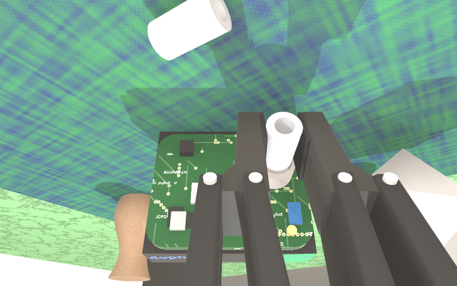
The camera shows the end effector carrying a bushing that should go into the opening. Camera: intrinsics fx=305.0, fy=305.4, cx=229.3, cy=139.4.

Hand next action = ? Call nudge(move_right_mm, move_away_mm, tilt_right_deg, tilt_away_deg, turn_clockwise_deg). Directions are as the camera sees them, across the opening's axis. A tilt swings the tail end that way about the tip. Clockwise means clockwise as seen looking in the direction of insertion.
nudge(0.2, -0.4, 0, 0, 0)
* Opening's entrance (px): (276,158)
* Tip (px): (276,156)
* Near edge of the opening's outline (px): (272,173)
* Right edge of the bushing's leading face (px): (291,160)
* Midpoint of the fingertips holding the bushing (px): (278,133)
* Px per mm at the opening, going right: 2.0
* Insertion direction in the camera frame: [0.00, 0.53, 0.85]
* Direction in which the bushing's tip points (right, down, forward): [0.00, 0.53, 0.85]
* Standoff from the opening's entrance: 1.4 mm
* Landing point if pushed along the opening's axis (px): (275,158)
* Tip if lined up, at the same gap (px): (276,157)
